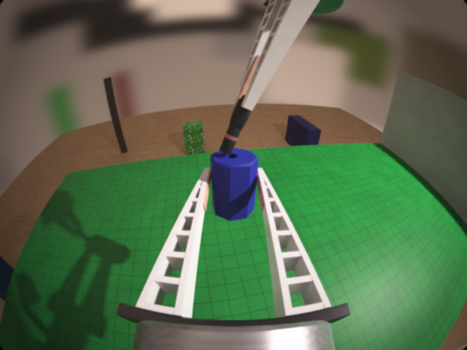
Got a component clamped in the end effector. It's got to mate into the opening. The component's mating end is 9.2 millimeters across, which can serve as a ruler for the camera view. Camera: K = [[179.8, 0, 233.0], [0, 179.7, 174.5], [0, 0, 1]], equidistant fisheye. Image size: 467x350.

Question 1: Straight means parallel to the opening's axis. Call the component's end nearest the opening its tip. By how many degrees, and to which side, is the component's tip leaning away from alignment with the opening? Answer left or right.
22 degrees, left
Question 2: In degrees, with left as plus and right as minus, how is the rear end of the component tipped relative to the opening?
-22°
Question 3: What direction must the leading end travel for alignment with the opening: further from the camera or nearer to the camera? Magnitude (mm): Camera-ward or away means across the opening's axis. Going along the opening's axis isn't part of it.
0 mm
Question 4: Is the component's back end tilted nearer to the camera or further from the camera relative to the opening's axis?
further
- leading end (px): [225, 152]
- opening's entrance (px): [231, 155]
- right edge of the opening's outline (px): [237, 155]
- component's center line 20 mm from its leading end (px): [235, 126]
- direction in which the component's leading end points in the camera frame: [-0.38, 0.85, 0.35]
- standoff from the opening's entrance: 3 mm
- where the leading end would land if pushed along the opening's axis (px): [225, 155]
